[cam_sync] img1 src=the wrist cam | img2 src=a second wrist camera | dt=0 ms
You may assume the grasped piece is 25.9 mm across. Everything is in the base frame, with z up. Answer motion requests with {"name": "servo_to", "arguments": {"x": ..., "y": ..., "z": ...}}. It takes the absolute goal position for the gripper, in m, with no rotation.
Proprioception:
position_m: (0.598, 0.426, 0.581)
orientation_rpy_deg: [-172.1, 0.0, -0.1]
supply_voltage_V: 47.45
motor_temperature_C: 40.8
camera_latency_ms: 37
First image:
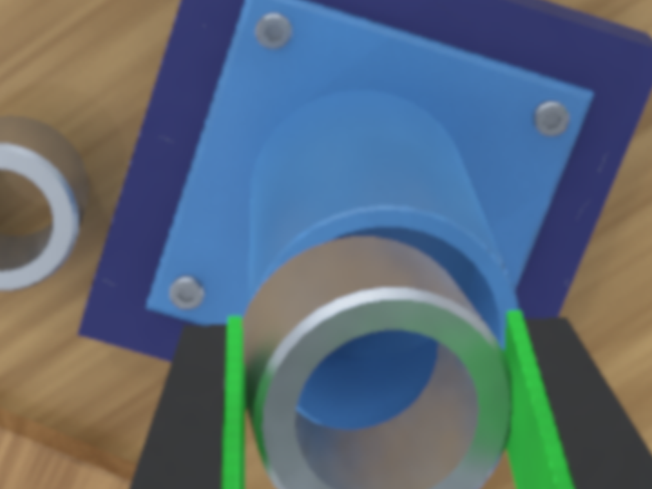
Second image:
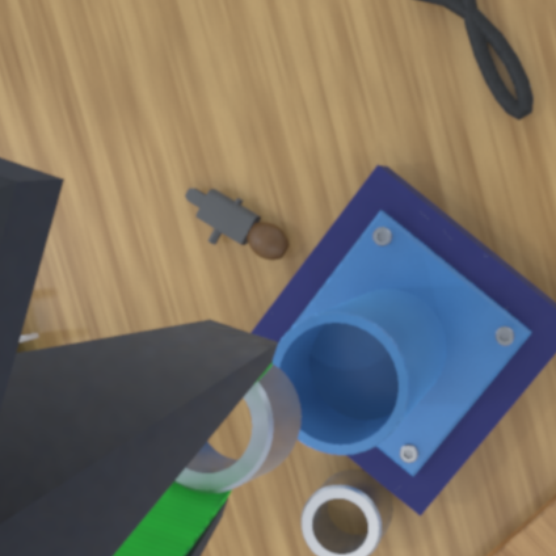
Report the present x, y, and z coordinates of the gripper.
(0.598, 0.426, 0.581)
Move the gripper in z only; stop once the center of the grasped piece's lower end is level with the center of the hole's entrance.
{"name": "servo_to", "arguments": {"x": 0.598, "y": 0.426, "z": 0.552}}
